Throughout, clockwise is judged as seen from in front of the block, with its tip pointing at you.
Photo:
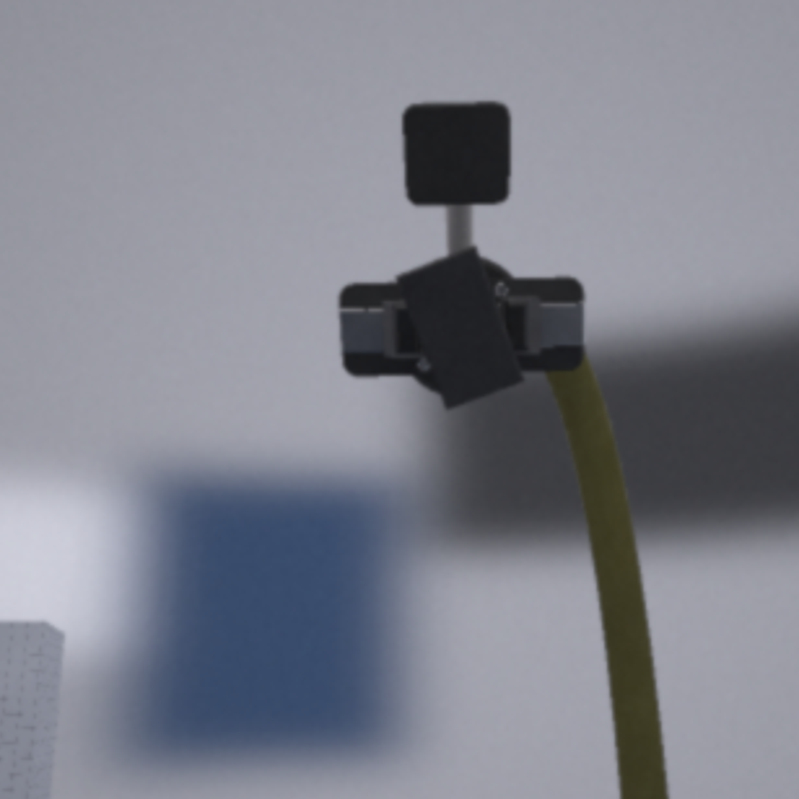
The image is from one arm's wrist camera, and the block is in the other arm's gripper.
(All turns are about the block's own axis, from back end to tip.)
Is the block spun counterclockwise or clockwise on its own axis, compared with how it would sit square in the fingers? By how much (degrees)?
Counterclockwise, 19.0°
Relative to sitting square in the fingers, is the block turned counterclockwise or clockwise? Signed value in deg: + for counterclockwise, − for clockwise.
+19.0
